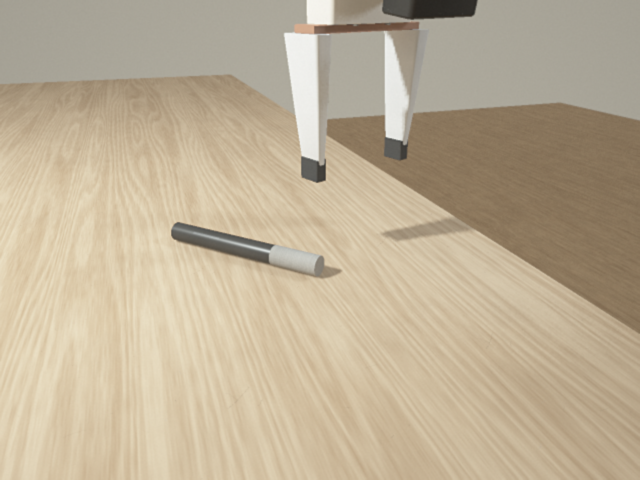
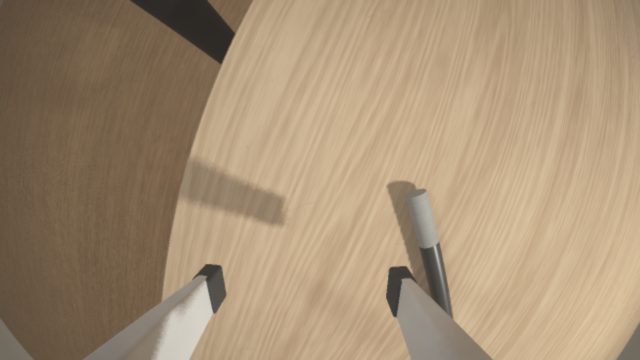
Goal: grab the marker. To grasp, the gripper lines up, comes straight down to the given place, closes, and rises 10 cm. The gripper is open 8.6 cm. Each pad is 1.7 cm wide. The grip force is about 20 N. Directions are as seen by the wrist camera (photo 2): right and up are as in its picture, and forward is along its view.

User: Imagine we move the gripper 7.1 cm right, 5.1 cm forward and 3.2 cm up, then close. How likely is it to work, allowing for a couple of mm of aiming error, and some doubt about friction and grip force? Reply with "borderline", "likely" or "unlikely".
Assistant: likely
